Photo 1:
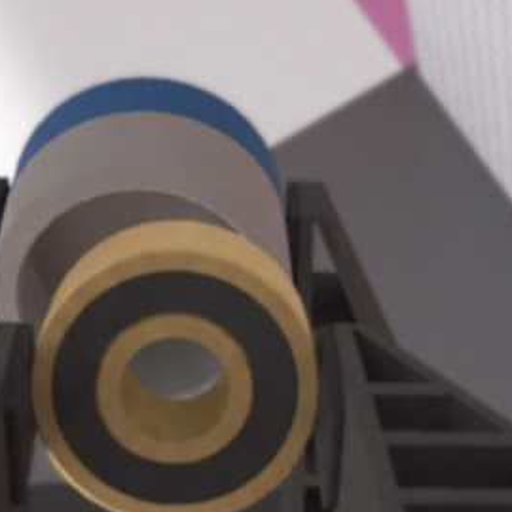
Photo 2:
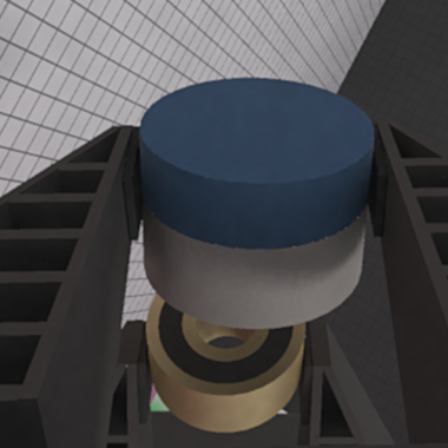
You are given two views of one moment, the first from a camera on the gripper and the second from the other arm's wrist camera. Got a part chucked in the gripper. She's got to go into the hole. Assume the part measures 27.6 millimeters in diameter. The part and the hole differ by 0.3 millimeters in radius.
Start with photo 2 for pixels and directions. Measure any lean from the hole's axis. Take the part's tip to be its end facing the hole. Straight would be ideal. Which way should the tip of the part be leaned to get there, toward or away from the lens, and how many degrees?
Away from the lens, 17.3°
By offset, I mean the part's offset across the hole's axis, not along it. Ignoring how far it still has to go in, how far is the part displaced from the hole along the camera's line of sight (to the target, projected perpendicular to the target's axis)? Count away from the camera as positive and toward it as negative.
+4.3 mm
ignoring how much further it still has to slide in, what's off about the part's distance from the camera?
it's too far
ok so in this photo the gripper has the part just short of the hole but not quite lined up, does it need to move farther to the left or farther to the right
farther to the right
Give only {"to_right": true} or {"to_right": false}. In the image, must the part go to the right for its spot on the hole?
{"to_right": true}
